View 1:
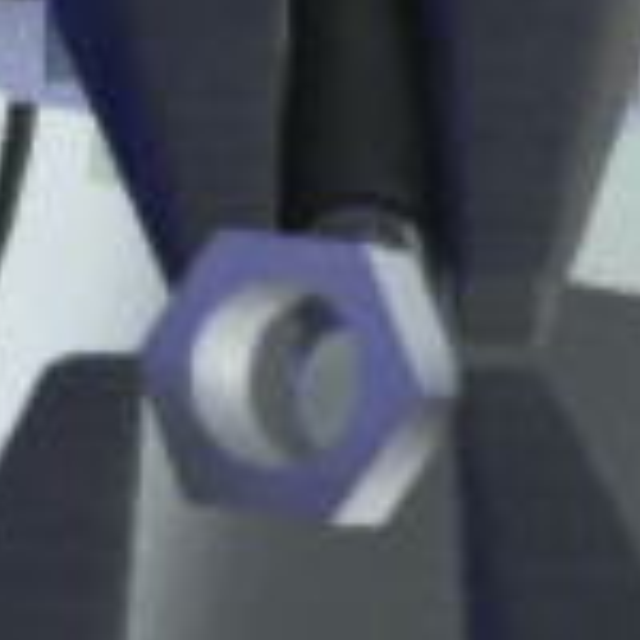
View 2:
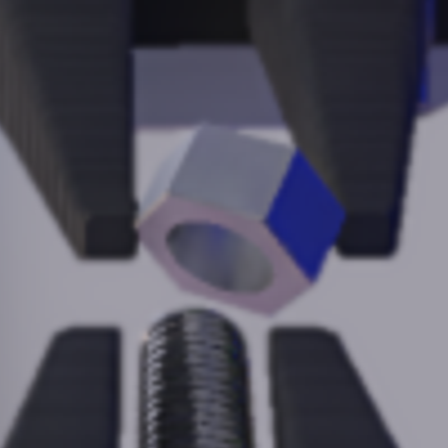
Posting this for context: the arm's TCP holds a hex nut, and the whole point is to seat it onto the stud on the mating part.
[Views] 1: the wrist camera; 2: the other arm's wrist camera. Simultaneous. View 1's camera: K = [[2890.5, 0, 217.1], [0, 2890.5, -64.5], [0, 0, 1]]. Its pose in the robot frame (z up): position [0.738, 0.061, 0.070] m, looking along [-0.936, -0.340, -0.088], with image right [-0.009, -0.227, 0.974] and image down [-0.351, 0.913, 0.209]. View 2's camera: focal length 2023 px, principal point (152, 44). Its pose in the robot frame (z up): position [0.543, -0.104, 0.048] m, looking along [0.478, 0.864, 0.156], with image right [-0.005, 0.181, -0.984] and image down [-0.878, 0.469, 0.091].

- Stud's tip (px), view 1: (364, 397)
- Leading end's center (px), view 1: (327, 380)
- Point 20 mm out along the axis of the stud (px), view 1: (368, 579)
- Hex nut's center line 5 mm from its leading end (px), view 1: (288, 375)
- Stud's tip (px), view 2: (193, 350)
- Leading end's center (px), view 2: (219, 258)
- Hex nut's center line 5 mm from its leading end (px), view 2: (243, 205)
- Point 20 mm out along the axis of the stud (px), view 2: (189, 205)
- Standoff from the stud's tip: 6 mm
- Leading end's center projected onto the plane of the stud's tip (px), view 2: (222, 307)
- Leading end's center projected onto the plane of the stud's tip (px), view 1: (327, 329)

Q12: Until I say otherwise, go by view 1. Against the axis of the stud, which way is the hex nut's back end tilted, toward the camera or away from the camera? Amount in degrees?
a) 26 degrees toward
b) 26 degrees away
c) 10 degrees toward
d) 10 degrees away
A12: a

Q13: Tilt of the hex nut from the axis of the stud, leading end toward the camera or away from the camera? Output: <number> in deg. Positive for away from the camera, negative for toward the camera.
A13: 26

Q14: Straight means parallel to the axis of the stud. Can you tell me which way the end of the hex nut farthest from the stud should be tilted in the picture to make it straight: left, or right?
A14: Right

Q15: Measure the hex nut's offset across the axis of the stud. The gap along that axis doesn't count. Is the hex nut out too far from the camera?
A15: No

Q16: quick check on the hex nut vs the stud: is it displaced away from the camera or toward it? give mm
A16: toward the camera, 4 mm

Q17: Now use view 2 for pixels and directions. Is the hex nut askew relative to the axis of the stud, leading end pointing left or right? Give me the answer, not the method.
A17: Left

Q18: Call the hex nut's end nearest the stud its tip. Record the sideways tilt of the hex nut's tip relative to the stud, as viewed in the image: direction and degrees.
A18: Left, 23°

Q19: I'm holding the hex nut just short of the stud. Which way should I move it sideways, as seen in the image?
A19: Left.

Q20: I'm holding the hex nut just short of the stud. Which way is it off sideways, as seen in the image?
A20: Right.
